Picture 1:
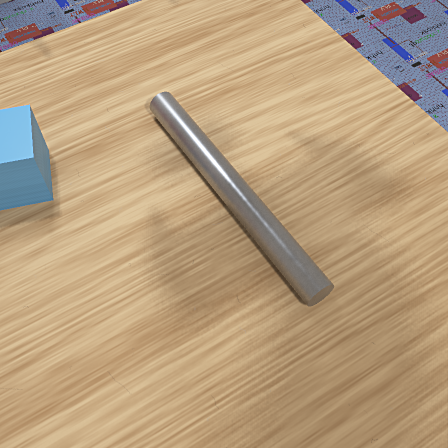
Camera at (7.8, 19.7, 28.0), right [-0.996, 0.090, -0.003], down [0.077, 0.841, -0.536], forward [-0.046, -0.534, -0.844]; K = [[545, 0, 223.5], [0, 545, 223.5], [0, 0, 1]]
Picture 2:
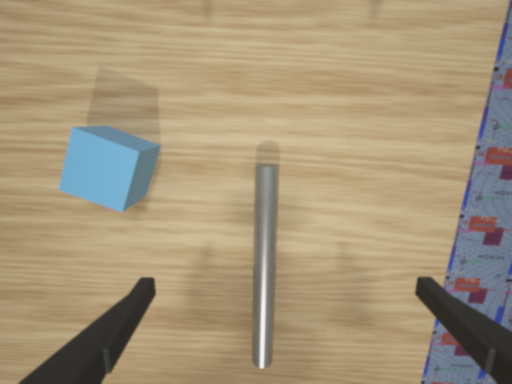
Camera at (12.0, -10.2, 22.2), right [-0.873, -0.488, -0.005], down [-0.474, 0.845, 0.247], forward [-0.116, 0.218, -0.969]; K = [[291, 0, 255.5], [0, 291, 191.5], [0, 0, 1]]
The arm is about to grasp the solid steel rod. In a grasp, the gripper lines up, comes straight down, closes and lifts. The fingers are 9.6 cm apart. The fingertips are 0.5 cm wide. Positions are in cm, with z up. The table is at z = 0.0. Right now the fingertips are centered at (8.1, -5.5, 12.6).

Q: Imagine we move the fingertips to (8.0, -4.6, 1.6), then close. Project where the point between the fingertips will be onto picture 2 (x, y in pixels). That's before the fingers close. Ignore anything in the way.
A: (267, 212)

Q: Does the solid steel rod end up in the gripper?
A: No.

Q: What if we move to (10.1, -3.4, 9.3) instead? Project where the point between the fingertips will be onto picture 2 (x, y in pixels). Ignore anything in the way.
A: (222, 263)

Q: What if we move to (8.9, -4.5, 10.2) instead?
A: (254, 265)

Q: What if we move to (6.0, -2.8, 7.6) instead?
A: (284, 289)
